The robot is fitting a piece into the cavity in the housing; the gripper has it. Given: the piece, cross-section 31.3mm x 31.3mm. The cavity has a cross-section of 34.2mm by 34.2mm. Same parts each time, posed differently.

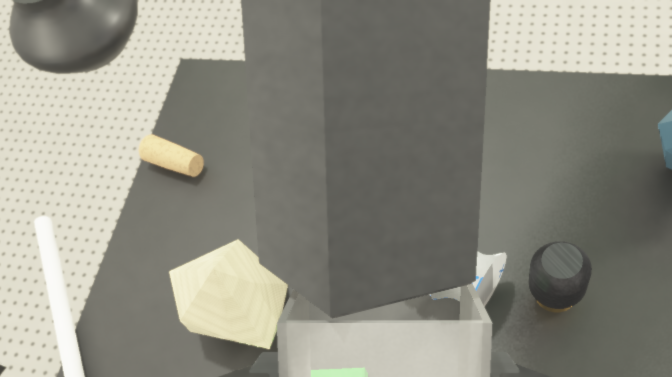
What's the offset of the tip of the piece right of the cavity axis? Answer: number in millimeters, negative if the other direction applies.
-4.1
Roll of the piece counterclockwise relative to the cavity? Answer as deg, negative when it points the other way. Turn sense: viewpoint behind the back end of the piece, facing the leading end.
32
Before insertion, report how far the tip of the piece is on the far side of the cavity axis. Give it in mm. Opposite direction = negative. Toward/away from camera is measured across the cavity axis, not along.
0.4
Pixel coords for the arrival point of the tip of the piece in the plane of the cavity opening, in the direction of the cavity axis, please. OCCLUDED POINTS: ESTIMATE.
(363, 293)
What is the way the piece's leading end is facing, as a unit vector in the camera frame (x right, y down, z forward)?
[0.00, 0.94, 0.35]

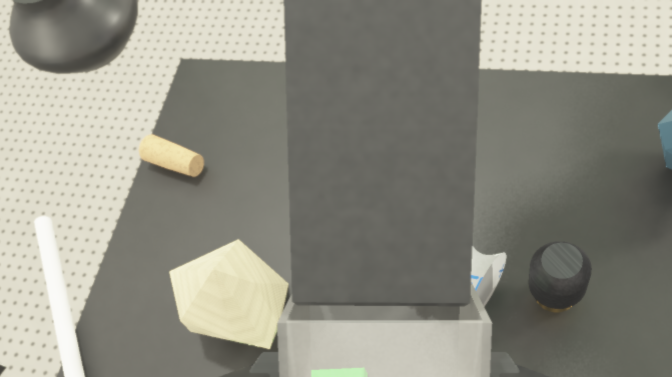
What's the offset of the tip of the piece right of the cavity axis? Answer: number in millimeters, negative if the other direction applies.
-0.6
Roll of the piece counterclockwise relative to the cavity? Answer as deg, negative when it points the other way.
0
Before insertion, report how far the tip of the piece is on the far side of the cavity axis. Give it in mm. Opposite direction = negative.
0.1
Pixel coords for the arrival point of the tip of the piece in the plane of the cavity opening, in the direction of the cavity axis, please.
(381, 293)
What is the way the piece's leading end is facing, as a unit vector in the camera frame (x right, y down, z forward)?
[-0.01, 0.97, 0.24]

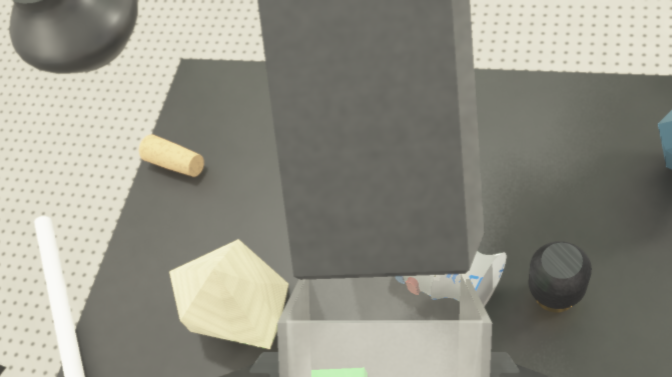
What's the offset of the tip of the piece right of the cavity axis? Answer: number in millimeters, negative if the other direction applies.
2.5
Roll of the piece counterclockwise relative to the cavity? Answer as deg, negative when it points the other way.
-13
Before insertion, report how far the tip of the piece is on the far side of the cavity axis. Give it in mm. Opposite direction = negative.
-1.1
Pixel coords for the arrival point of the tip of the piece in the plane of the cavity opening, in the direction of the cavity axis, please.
(397, 295)
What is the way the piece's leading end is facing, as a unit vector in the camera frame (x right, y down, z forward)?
[0.09, 0.97, 0.24]

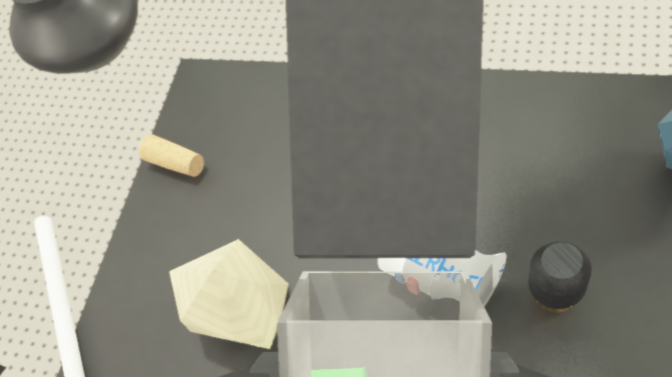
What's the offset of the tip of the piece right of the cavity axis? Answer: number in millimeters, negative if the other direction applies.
0.0
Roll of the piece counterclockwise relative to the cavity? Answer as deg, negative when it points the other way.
0
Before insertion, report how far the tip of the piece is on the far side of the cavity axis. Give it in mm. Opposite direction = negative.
0.0
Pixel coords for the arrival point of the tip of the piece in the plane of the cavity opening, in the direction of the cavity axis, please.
(384, 293)
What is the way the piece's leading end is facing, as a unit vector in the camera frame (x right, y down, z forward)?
[0.00, 0.97, 0.24]

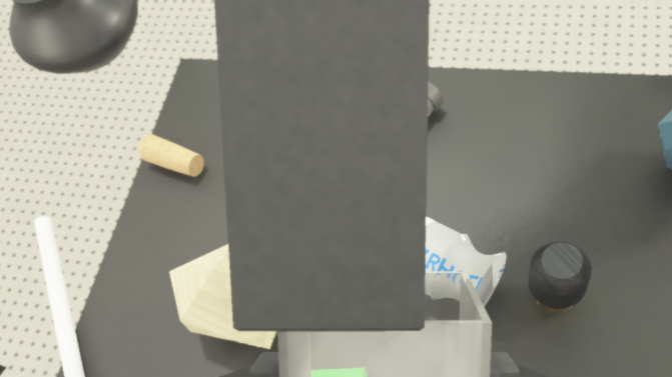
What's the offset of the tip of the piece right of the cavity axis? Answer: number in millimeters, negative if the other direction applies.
-9.6
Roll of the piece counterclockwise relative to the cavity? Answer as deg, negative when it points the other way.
1
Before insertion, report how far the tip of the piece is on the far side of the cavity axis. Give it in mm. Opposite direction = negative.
-8.3
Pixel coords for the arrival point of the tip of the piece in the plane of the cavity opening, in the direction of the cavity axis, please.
(335, 306)
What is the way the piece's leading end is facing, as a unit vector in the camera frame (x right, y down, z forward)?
[0.00, 0.97, 0.24]
